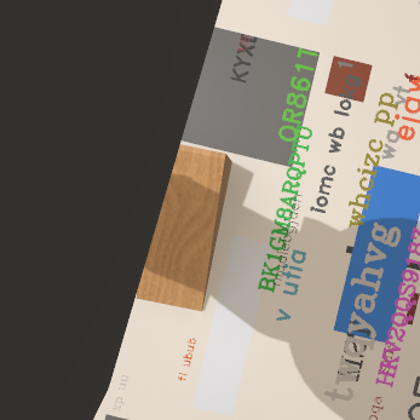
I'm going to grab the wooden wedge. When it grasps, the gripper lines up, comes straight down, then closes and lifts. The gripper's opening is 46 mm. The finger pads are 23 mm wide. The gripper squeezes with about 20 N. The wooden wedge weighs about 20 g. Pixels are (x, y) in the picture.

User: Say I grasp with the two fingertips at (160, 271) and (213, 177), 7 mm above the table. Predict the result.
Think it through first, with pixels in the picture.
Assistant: Way in: a finger hits the wooden wedge at (182, 150).
Answer: A finger hits the wooden wedge on the way in.
